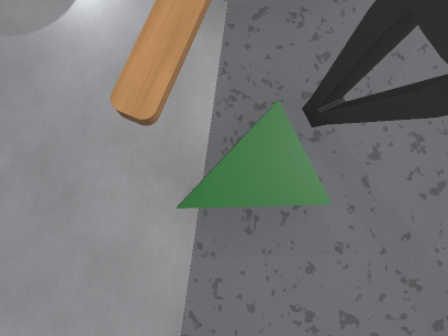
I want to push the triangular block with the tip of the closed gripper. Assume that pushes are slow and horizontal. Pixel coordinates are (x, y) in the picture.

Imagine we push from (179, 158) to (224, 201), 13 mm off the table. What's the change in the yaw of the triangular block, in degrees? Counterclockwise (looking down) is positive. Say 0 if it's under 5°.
35
